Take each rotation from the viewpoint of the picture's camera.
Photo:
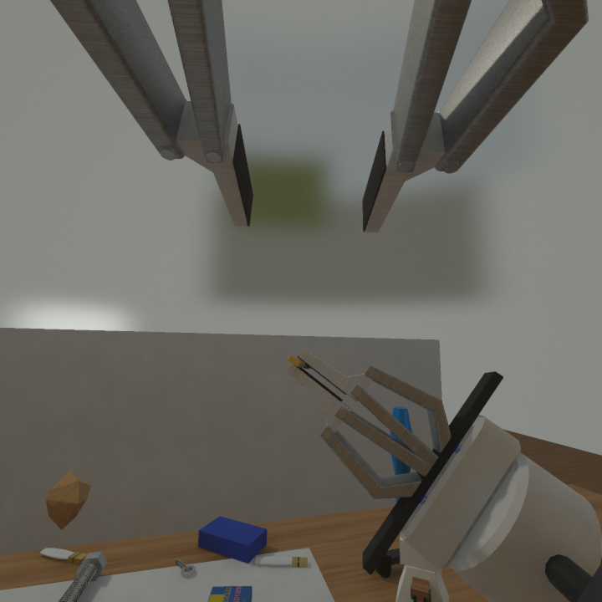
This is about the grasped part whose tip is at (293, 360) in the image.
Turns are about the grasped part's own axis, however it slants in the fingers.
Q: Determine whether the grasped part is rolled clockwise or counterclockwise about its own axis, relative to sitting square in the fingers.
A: counterclockwise
